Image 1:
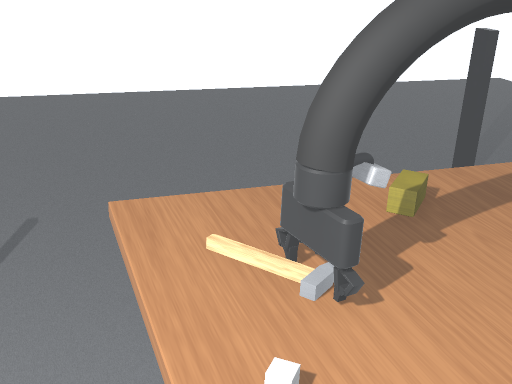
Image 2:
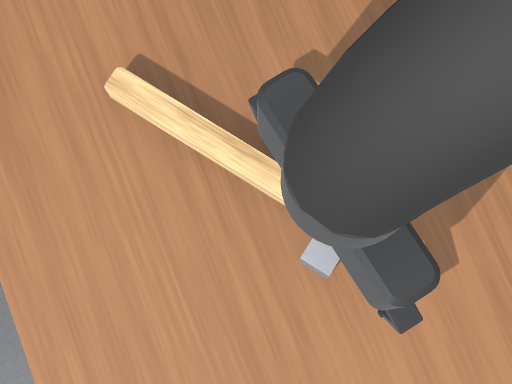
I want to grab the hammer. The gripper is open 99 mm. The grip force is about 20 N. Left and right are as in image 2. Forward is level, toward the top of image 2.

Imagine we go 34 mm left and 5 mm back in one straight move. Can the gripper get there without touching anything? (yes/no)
no
